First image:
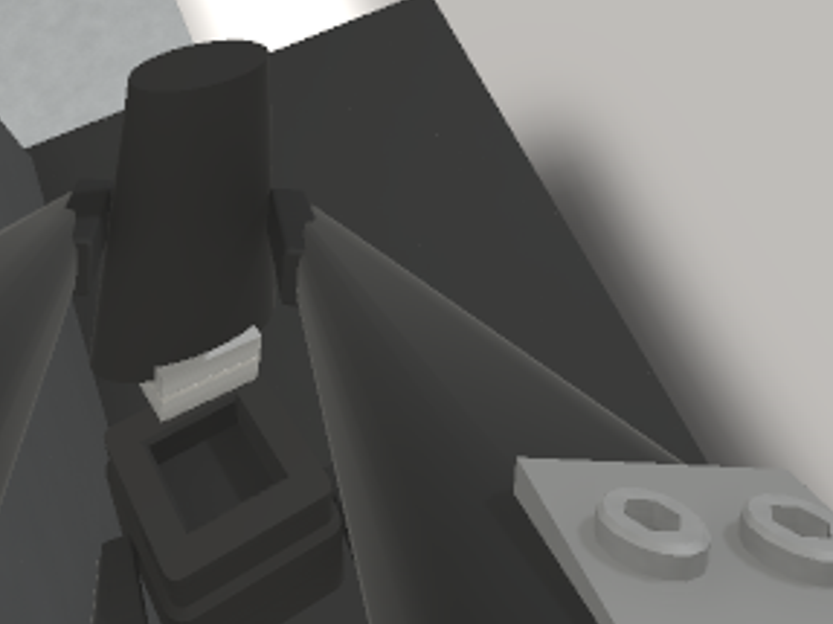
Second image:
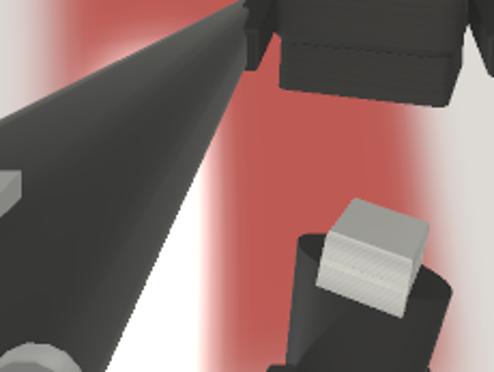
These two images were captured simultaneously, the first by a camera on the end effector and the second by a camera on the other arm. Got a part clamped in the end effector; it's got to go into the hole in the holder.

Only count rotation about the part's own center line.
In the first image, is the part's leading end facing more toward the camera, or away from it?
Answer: Away
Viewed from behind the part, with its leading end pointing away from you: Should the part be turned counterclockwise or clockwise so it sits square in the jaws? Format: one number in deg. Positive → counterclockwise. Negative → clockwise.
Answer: -31
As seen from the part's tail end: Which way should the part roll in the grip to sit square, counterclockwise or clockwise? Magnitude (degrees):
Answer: Clockwise, 31°
